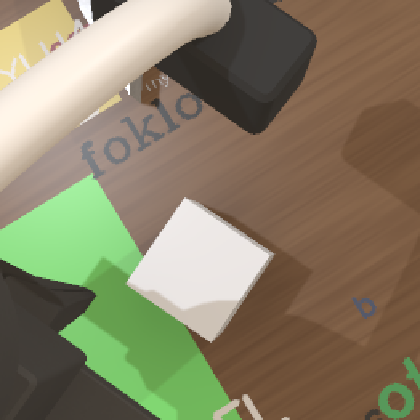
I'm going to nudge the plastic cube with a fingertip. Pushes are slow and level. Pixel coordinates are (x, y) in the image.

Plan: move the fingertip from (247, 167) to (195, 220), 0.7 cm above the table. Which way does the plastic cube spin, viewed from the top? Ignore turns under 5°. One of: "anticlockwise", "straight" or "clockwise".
anticlockwise
